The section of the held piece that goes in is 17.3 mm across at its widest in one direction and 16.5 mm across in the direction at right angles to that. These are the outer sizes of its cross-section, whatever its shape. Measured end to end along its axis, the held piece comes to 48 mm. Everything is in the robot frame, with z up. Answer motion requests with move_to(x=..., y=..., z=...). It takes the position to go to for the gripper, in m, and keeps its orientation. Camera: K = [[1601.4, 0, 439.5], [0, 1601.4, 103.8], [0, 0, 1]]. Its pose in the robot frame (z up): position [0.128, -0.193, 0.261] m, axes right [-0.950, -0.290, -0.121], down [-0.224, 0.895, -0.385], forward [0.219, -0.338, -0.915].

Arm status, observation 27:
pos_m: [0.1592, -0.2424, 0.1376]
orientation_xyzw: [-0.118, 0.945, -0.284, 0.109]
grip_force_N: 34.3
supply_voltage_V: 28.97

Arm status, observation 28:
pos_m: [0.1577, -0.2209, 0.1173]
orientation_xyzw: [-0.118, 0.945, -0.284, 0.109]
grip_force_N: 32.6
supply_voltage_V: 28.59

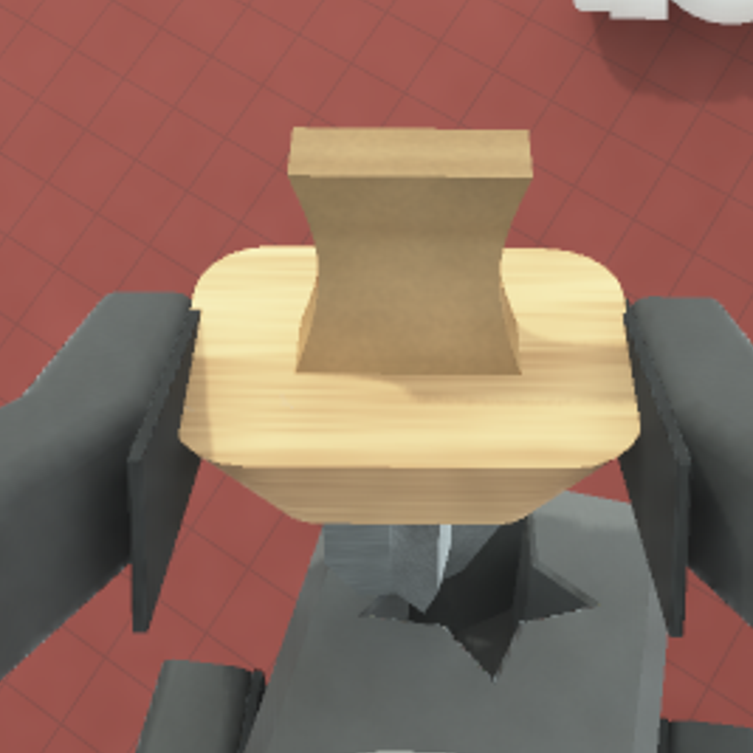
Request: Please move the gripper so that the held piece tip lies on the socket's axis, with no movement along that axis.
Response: move_to(x=0.1518, y=-0.2246, z=0.1145)
